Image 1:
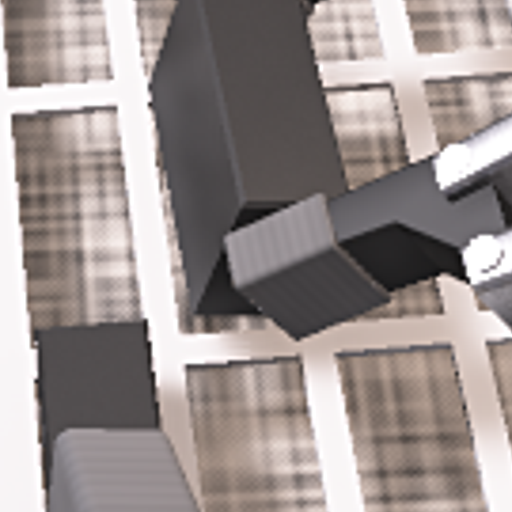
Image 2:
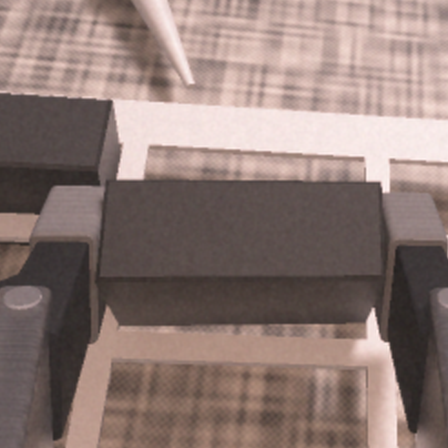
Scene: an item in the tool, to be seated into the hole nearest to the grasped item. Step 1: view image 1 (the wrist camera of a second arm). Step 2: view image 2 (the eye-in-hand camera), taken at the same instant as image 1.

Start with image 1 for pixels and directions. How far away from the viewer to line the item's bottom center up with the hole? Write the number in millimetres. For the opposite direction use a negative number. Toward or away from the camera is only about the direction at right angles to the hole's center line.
0.4
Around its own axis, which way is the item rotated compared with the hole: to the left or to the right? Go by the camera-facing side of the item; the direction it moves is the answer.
Right
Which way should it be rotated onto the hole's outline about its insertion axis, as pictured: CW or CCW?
CW
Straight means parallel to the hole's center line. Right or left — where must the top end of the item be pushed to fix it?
It must be pushed to the left.
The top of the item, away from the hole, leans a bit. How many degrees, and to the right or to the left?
11° to the right
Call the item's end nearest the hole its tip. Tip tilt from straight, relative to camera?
2° toward the camera.
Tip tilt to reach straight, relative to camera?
2° away from the camera.
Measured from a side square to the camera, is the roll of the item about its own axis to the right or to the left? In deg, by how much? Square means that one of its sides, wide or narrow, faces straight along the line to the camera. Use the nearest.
Right, 29 degrees
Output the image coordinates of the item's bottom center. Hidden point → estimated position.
(218, 199)
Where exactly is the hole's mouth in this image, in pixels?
(218, 209)
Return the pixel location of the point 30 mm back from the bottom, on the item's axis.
(267, 84)
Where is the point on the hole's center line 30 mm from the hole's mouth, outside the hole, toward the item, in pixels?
(227, 96)
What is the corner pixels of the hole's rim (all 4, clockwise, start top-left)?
(147, 101), (254, 92), (295, 326), (179, 336)
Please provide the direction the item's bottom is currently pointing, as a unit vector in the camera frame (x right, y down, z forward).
[-0.16, 0.57, 0.81]
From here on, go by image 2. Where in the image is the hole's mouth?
(247, 290)
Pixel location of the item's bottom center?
(245, 280)
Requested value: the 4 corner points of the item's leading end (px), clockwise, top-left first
(131, 241), (358, 241), (361, 320), (124, 323)
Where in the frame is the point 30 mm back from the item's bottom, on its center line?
(244, 230)
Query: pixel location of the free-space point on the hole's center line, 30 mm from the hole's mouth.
(251, 208)
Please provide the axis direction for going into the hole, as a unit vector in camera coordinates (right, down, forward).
[-0.13, 0.62, 0.77]
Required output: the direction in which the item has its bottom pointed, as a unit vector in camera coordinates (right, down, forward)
[-0.12, 0.46, 0.88]
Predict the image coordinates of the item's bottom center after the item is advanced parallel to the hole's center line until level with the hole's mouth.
(245, 289)
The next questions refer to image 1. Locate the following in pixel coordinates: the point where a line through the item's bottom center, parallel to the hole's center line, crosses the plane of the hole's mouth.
(217, 211)
